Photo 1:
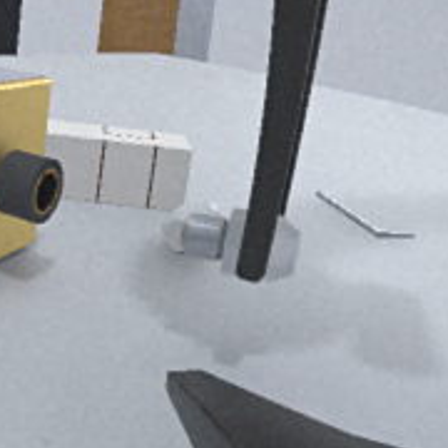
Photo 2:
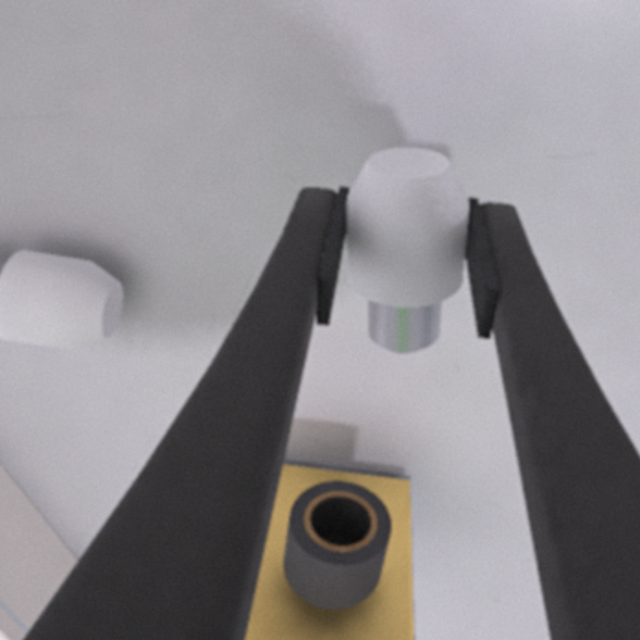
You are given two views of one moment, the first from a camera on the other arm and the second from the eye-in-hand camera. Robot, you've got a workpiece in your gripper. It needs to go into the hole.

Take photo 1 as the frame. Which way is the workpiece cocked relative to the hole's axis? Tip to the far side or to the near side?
near side

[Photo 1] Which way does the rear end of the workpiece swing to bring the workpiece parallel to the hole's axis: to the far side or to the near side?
near side

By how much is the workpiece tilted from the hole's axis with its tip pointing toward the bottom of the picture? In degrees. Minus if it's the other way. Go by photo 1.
5

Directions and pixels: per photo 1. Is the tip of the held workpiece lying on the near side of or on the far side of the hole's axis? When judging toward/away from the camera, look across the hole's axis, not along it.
near side

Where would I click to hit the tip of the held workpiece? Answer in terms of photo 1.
(183, 232)

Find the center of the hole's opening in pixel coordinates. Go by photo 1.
(46, 191)

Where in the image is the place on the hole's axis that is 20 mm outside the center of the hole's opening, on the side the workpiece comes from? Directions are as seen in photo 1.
(97, 206)

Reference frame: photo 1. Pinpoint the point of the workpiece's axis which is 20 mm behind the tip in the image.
(247, 244)

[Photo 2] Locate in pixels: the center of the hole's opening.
(340, 520)

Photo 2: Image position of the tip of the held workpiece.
(403, 338)

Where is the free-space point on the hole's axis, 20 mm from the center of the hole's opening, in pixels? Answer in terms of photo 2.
(353, 455)

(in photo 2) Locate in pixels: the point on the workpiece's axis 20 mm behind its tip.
(406, 245)

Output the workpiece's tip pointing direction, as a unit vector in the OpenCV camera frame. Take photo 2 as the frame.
[-0.01, 0.86, 0.51]

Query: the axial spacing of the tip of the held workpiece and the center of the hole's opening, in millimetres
53

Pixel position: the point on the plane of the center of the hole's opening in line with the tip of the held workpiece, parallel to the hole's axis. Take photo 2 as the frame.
(363, 527)

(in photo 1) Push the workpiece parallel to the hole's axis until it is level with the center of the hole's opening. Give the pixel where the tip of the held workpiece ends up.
(38, 191)

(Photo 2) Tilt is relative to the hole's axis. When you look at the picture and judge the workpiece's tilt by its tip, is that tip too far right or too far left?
The tip is too far right.
